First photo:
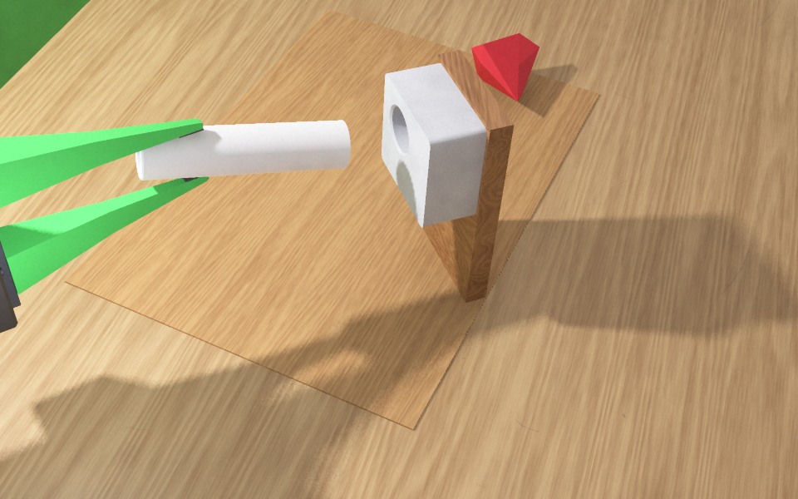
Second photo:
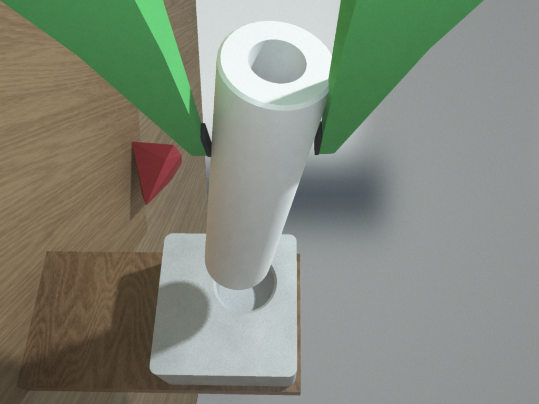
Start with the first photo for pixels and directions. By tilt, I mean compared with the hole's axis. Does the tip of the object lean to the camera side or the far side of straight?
It leans to the far side, by 4°.

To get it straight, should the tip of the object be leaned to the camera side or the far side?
Lean it 4° to the camera side.

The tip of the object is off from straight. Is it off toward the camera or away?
away

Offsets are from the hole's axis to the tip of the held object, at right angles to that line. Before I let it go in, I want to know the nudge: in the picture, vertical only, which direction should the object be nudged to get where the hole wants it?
Up

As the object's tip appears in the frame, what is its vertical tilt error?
Tip tilted down

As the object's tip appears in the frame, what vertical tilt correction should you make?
Tip tilted up
